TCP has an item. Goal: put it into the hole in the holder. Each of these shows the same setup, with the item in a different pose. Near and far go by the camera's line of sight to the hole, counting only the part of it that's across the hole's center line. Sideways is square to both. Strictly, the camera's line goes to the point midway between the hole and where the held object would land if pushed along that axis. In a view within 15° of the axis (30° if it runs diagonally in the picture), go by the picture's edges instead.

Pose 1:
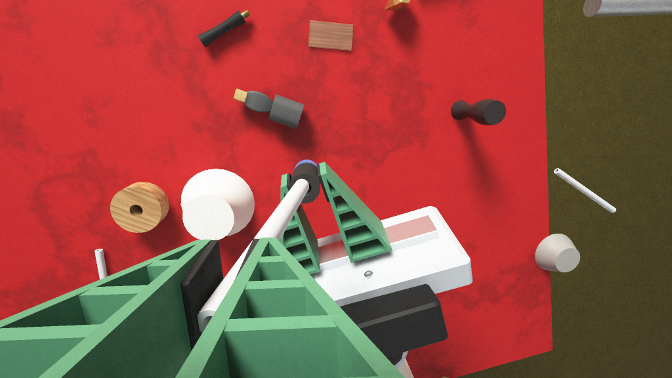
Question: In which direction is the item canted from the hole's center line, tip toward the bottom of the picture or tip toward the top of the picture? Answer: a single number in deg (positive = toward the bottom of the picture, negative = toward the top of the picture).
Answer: -1
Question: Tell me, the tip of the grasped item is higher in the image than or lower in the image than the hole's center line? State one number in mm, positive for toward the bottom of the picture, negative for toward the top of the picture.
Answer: -7.6
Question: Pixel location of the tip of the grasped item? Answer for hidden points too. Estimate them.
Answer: (302, 185)
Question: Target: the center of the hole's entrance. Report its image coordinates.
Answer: (304, 188)

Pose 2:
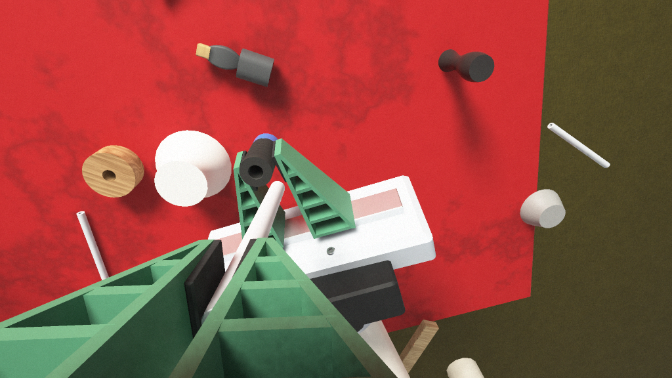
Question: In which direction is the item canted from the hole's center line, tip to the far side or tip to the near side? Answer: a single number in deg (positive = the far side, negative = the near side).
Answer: +11
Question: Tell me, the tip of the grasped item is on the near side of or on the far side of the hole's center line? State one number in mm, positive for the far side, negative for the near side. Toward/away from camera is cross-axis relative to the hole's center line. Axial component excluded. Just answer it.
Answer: -5.0
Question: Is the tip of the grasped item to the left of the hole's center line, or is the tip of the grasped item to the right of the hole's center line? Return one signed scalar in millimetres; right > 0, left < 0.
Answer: +11.1
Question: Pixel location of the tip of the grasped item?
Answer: (277, 188)
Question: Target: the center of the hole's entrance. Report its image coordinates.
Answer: (255, 172)

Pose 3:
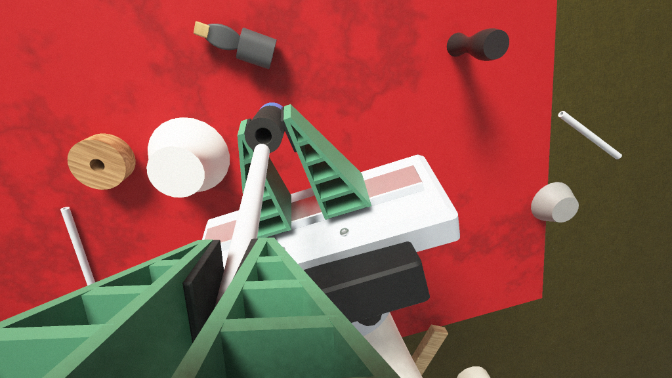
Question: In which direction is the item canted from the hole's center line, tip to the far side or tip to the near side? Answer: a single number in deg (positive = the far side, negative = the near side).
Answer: -3
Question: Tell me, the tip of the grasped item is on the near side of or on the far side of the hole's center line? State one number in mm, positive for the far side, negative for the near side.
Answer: +3.7
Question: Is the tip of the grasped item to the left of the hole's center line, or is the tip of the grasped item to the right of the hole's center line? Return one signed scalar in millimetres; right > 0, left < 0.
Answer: +2.1
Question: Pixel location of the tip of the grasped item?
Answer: (262, 151)
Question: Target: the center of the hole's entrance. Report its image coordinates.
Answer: (263, 136)

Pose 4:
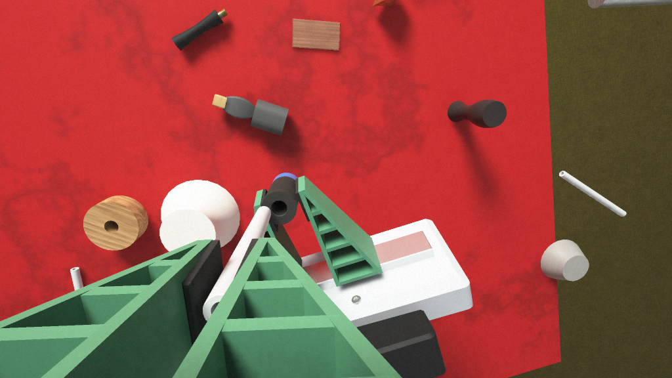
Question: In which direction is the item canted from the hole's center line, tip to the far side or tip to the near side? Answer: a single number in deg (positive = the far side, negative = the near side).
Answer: +10
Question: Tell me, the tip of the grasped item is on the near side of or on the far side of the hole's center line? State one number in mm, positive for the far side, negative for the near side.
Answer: +3.4
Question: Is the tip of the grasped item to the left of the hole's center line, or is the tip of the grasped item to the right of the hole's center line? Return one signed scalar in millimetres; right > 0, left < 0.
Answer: -5.2
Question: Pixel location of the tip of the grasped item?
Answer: (263, 213)
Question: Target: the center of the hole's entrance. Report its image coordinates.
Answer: (279, 208)

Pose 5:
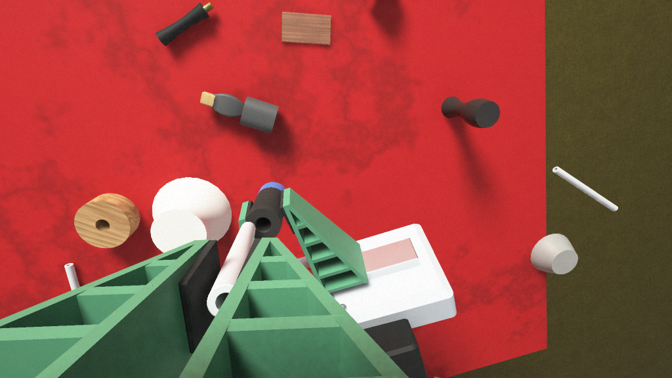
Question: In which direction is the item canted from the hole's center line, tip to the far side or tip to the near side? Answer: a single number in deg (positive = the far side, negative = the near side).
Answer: +20
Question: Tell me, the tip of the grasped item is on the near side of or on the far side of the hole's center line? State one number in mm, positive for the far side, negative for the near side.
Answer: +2.6
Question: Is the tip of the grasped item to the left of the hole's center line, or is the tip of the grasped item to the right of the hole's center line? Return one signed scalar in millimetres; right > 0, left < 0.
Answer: -5.2
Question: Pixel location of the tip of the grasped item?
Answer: (248, 228)
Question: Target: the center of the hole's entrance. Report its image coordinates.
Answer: (263, 224)
